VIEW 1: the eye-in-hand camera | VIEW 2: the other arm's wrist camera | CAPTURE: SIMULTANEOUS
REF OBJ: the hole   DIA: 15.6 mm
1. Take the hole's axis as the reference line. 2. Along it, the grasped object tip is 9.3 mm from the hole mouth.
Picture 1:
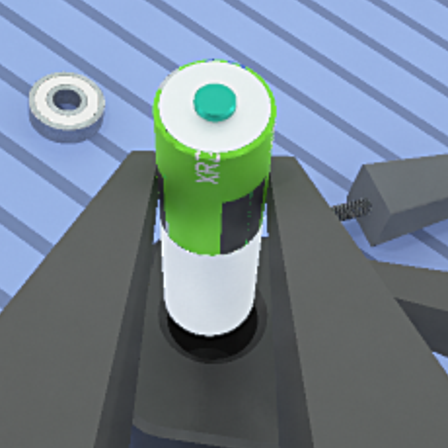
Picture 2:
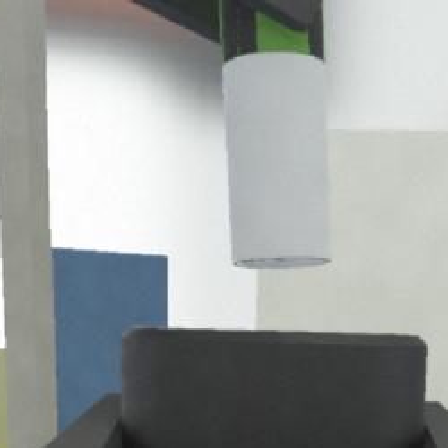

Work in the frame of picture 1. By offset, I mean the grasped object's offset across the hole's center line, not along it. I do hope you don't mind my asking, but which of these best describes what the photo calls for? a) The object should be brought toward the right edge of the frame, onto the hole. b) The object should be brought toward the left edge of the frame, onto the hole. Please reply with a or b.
a
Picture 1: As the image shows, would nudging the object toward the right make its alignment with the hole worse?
No
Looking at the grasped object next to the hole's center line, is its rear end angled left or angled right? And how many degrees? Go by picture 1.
left, 1 degree
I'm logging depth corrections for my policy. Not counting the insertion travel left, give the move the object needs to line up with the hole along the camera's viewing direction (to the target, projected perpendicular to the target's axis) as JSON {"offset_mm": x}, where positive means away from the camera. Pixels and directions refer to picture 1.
{"offset_mm": 1.6}
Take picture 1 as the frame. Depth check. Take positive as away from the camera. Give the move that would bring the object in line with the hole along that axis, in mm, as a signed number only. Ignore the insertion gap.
+1.6
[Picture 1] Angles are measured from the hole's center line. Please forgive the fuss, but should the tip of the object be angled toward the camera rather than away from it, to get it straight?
Yes
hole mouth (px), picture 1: (213, 313)
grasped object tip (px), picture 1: (209, 295)
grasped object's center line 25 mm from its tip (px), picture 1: (211, 216)
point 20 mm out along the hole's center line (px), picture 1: (219, 252)
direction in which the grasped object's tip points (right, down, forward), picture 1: [-0.06, 0.48, 0.88]
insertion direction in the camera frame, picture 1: [-0.09, 0.53, 0.84]
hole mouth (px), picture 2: (292, 331)
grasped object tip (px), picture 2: (281, 265)
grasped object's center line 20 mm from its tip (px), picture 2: (275, 118)
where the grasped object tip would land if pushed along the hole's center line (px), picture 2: (280, 330)
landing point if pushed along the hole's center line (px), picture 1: (206, 322)
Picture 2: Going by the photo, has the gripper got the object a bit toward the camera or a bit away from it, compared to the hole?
A bit away from the camera, 0.8 mm.
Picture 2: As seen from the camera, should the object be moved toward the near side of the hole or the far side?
near
